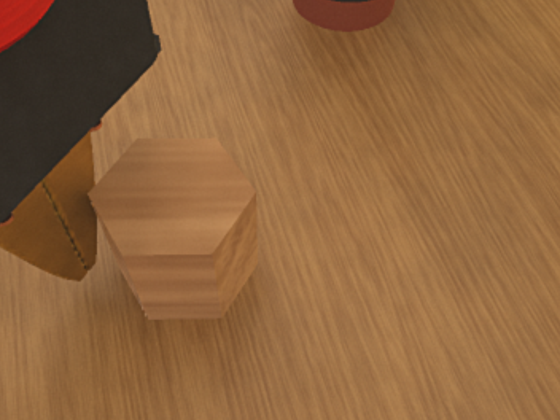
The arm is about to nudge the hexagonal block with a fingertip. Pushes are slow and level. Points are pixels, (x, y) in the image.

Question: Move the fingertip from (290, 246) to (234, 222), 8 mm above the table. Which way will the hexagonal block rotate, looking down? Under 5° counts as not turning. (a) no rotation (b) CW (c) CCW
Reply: c

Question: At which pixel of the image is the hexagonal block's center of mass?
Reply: (180, 232)

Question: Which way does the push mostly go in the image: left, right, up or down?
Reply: left
